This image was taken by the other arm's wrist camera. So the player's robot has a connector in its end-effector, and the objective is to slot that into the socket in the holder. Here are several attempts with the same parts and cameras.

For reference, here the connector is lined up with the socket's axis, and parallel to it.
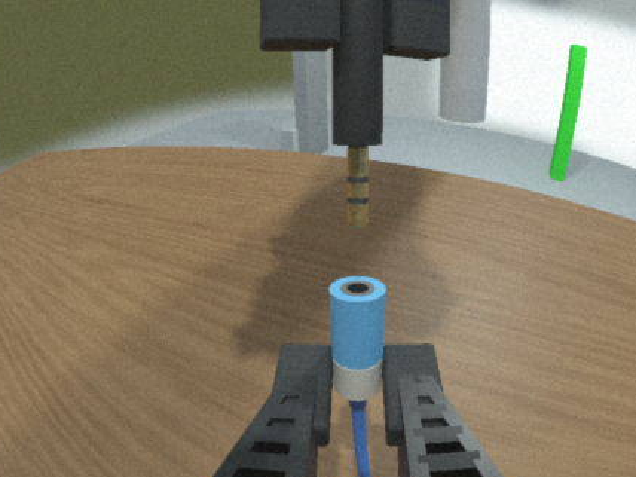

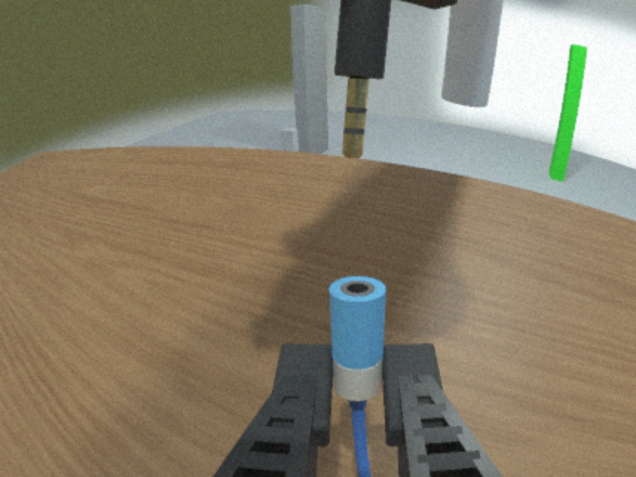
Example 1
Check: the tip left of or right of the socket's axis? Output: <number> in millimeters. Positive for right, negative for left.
-0.9

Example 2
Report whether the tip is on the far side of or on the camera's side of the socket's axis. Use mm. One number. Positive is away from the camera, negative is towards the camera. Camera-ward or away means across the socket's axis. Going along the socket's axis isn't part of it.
2.7

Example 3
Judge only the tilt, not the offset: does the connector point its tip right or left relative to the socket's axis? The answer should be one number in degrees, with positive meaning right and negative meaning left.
-5

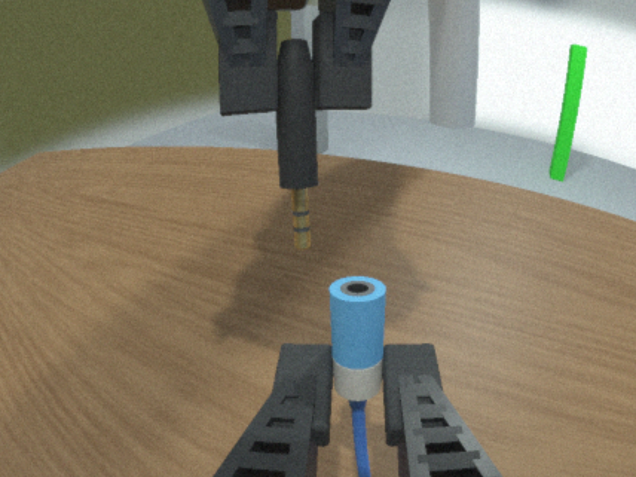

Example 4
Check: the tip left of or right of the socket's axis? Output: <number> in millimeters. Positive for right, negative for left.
-10.7

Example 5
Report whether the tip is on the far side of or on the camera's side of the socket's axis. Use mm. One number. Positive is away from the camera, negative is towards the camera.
15.5

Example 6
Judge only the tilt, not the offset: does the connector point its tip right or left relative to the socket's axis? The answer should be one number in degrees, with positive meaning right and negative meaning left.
1

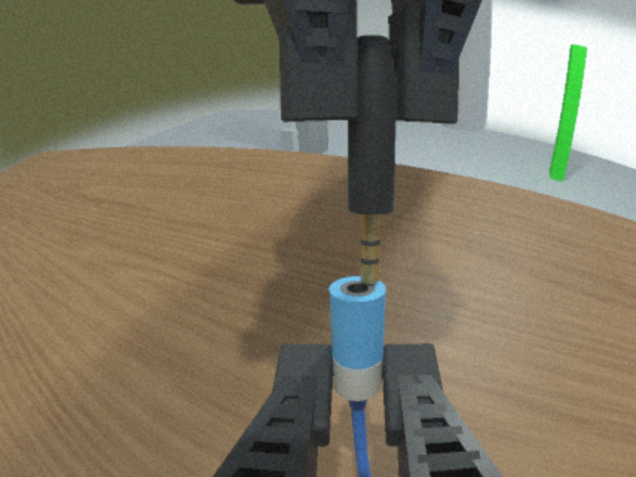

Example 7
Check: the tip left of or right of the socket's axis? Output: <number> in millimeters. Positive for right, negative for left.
2.3

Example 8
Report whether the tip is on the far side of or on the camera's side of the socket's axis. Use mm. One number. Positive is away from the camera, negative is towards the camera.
2.2

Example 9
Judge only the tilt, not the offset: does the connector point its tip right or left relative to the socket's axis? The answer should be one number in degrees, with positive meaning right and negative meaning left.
0

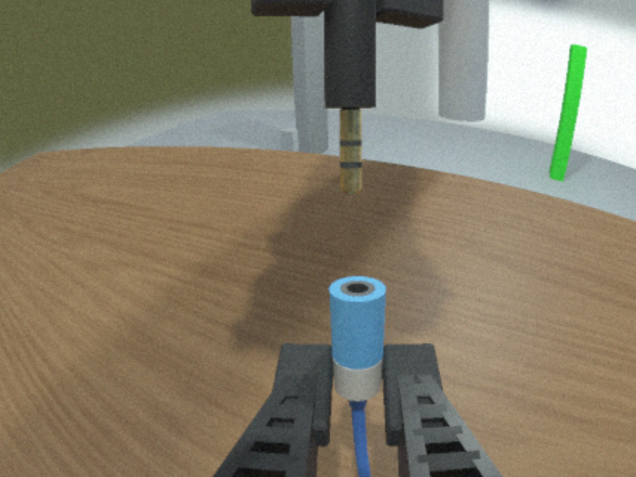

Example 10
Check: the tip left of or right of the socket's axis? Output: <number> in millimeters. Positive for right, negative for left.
-1.1

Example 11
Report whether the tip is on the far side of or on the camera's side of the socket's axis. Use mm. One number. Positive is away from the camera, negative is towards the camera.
-0.9

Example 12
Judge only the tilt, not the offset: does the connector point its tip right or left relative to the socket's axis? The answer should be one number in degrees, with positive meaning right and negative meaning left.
0

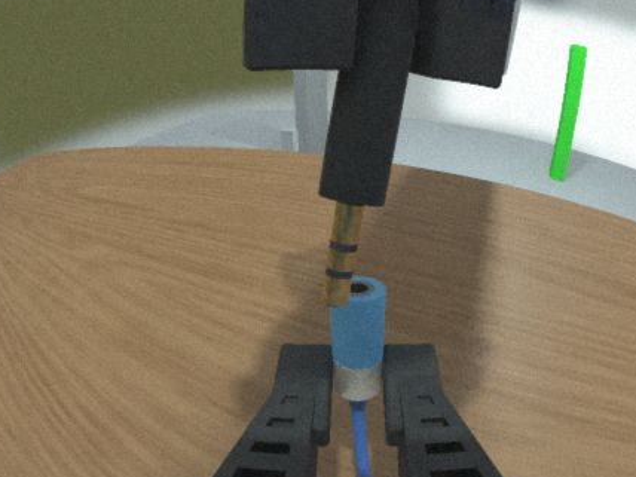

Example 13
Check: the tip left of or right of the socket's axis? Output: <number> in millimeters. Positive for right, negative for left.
-3.6

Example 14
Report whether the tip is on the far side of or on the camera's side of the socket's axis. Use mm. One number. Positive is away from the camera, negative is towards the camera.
-17.5

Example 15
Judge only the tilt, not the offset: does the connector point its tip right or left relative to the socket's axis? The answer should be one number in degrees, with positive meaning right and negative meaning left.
-10

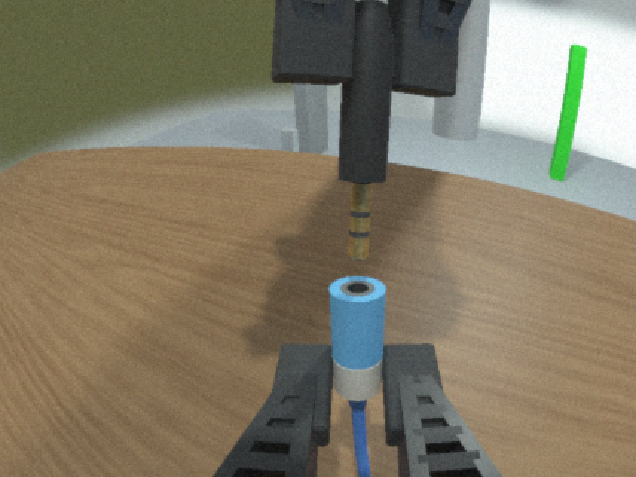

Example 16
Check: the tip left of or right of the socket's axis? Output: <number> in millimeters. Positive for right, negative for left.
0.1

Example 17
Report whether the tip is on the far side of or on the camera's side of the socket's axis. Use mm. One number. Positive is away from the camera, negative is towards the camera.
0.2

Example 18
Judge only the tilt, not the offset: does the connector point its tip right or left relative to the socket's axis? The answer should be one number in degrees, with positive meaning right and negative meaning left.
-3

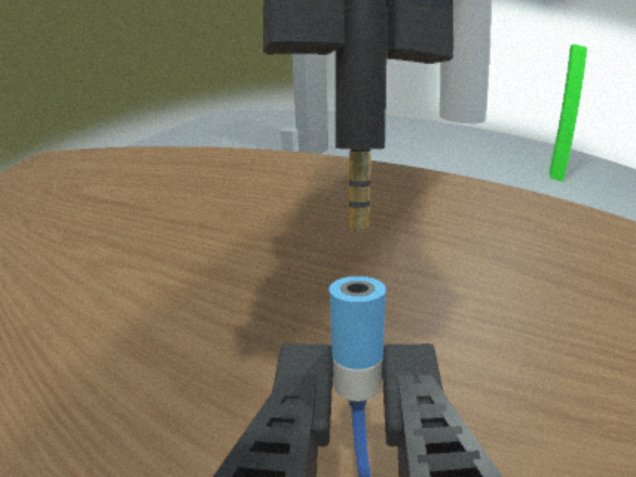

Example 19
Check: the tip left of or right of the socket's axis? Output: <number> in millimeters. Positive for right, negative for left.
0.3

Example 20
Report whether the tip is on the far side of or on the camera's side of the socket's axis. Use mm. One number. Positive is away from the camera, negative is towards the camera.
0.1

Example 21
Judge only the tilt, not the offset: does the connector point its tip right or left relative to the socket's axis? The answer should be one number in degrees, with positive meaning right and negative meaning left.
-1
